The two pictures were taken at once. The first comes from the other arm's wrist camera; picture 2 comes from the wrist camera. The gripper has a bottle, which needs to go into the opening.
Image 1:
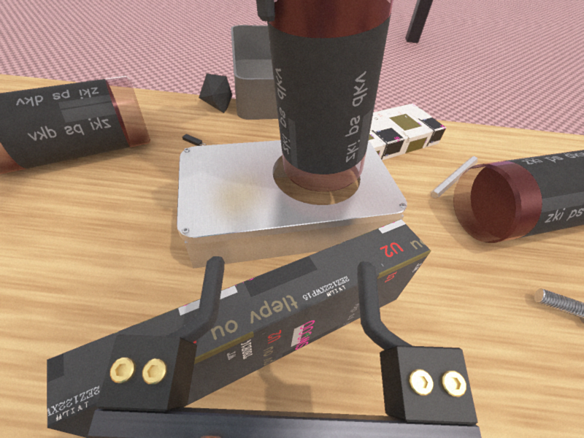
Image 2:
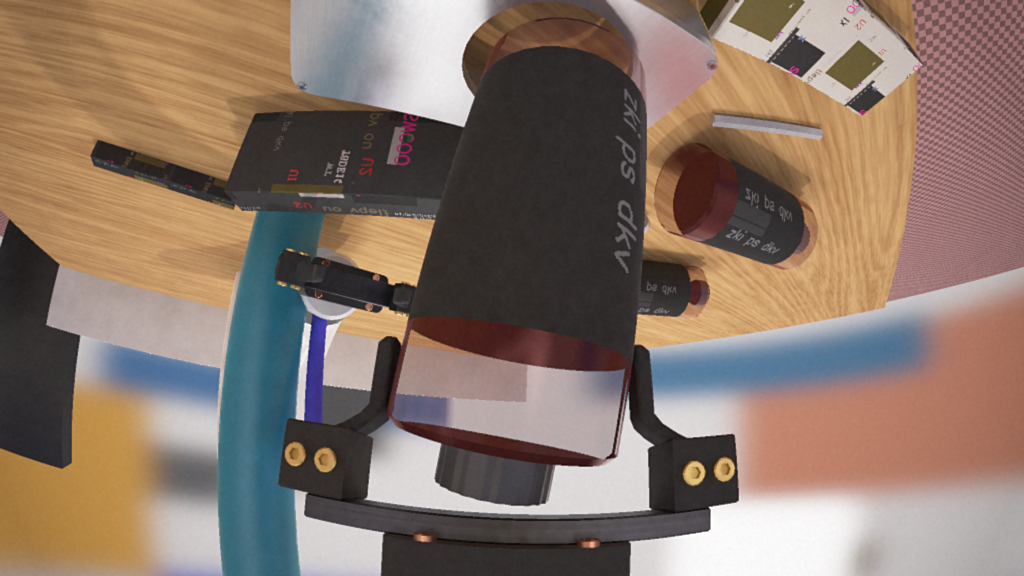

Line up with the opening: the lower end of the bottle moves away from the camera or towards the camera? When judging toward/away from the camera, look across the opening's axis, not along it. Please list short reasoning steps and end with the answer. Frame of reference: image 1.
Image 1: leading end at (323, 163), opening at (316, 173)
Image 2: leading end at (566, 78), opening at (547, 71)
Let g be the gap along the axis, d the offset away from image 1's camera, and s the offset to the right in image 1
s ≈ 3.6 mm
In image 1 it looks 7.5 mm out along the axis: 0.77 g + 0.64 d - 0.01 s = 7.5
In image 2 it looks 2.7 mm out along the axis: 0.66 g - 0.48 d + 0.58 s = 2.7
Solving: g = 5.1 mm, d = 5.7 mm
Final answer: towards
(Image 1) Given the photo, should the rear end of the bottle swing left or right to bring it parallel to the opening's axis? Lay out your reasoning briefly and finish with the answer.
Leading end at (323, 163)
50 mm back along its center line: (325, 101)
If it were straight, that would be at (335, 98)
The difference has a component of 9.2 px left
At about 1.67 px/mm, that's 9.2 / 1.67 = 5.5 mm
Its rear end leans asin(5.5 / 50) = 6° that way, so its leading end points right
Final answer: right
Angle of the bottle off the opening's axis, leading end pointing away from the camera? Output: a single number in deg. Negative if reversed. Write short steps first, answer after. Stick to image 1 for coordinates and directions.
Leading end at (323, 163)
50 mm back along its center line: (325, 101)
If it were straight, that would be at (335, 98)
The difference has a component of 4.2 px towards the camera
At about 0.82 px/mm, that's 4.2 / 0.82 = 5.1 mm
Its rear end leans asin(5.1 / 50) = 6° that way, so its leading end points away from the camera
Final answer: 6
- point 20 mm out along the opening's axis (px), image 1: (320, 150)
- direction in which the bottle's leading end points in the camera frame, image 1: [0.07, 0.59, 0.81]
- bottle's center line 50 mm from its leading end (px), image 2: (547, 189)
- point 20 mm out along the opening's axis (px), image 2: (548, 109)
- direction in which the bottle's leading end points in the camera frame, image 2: [0.19, -0.94, 0.28]
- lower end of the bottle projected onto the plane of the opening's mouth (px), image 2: (565, 70)
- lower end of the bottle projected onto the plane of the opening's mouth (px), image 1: (322, 169)
